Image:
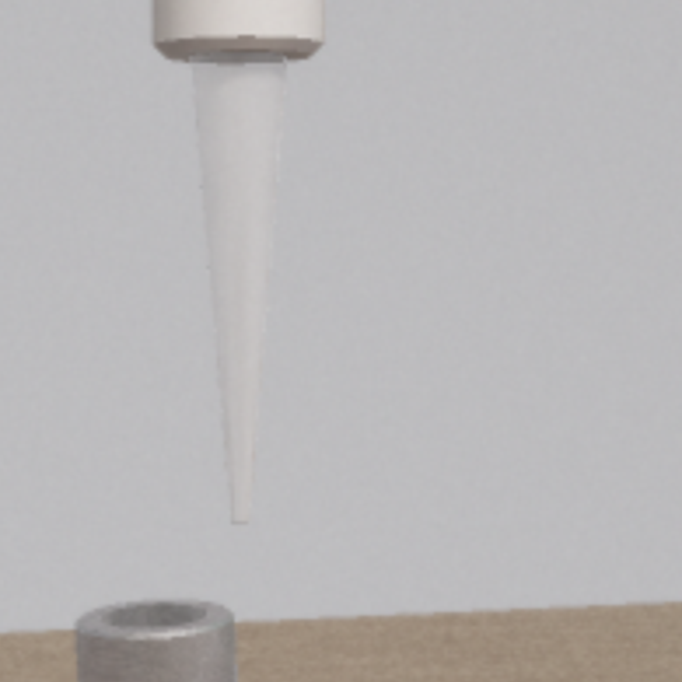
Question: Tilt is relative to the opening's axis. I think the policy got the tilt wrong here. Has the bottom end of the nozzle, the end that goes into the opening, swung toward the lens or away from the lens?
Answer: toward

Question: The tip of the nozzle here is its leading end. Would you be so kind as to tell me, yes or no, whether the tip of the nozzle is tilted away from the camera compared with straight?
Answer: No

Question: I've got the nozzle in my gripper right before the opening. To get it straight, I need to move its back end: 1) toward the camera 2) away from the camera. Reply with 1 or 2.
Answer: 1

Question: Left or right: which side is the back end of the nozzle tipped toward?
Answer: Right

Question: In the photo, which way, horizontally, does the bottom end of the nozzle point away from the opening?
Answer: Left

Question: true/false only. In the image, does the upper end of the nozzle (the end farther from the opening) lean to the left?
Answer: false

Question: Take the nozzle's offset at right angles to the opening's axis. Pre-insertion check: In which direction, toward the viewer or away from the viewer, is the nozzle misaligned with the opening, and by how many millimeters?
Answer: Away from the viewer, 6.6 mm

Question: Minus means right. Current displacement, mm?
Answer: -8.1 mm

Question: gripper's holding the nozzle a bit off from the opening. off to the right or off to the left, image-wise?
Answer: to the right
